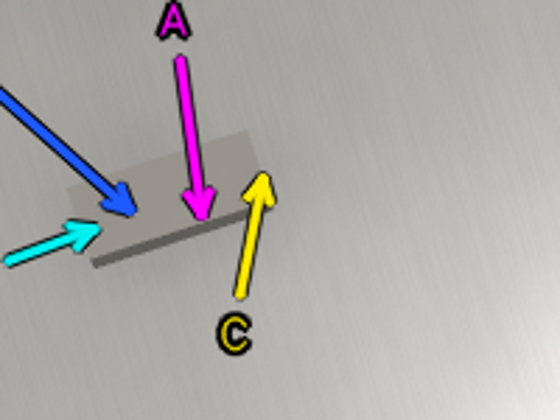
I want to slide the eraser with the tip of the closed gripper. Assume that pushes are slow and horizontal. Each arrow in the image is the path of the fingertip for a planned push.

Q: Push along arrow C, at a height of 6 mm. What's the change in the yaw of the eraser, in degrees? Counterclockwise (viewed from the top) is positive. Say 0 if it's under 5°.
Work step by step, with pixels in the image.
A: The push goes from (240, 294) to (263, 178).
In the image, it goes mostly up.
The center of mass is at (170, 199).
The push's line passes right of the center of mass.
Pushing up, right of the center of mass, turns it counterclockwise.
Answer: 28
